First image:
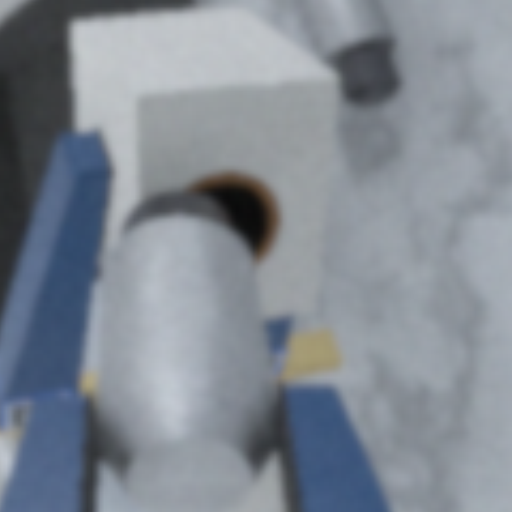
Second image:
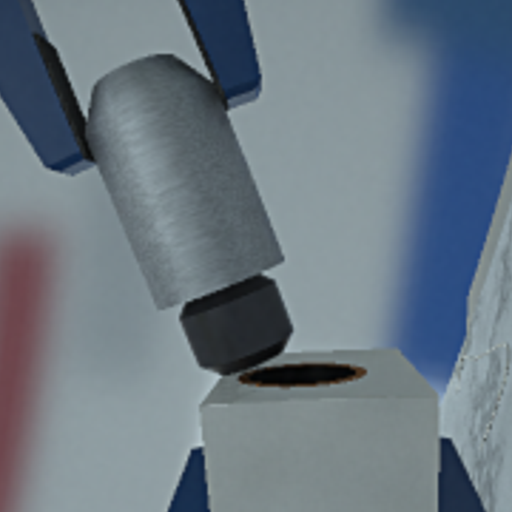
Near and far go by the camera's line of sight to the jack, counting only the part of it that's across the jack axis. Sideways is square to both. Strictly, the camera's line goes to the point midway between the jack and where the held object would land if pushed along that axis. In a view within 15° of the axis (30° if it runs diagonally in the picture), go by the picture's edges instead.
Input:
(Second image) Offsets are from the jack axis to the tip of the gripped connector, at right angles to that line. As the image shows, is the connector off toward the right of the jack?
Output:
No
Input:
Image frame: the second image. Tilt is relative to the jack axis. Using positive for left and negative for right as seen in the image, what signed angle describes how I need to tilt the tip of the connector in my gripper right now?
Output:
16.8°
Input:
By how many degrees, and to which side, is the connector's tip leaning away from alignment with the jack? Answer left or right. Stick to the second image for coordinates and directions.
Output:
16.8 degrees, right
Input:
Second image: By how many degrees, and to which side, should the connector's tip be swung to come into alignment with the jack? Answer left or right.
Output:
16.8 degrees, left
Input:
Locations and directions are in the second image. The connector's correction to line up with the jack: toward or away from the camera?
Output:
Toward
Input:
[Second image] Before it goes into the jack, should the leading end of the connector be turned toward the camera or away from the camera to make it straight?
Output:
toward
